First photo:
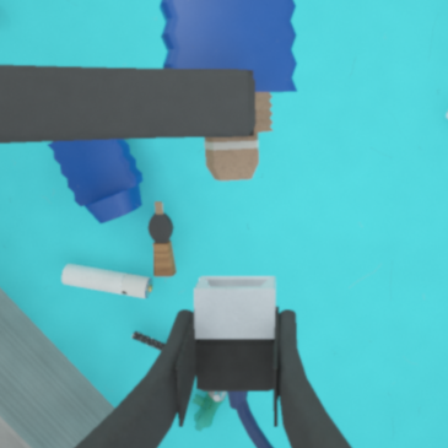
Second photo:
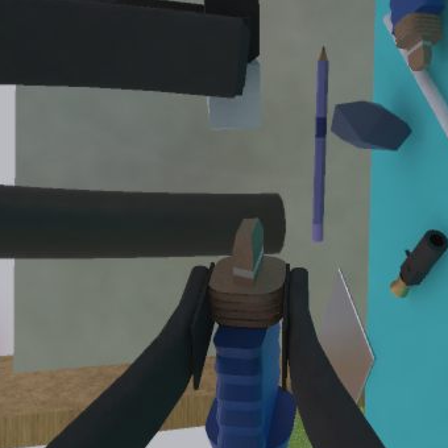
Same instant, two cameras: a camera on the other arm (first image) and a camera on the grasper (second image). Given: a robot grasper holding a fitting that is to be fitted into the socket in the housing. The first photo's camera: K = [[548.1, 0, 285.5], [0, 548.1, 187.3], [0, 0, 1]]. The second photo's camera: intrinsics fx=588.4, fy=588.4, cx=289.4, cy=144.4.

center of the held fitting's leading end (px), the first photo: [235, 179]
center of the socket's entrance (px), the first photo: [236, 281]
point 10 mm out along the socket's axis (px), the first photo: [235, 245]
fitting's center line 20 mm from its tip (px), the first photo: [232, 103]
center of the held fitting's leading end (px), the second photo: [247, 225]
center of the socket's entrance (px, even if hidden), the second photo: [232, 117]
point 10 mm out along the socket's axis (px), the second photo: [233, 158]
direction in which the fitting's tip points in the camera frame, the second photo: [0.00, -0.96, -0.27]
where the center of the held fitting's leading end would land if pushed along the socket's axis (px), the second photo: [245, 116]
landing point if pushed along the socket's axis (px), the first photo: [236, 278]
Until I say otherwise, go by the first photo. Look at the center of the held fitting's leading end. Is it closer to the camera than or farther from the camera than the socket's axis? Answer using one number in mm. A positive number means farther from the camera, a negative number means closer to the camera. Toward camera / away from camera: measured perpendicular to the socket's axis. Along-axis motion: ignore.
3.0
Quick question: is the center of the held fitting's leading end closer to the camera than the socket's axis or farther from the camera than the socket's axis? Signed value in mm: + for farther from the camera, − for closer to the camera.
3.0
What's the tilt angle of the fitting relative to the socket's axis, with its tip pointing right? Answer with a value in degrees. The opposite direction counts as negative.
1
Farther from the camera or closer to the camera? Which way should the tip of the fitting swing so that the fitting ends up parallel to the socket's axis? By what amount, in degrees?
0 deg
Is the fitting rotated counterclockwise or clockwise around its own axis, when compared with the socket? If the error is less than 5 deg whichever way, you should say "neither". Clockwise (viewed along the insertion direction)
counterclockwise
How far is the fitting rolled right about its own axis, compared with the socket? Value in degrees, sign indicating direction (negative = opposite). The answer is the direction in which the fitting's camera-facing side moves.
16
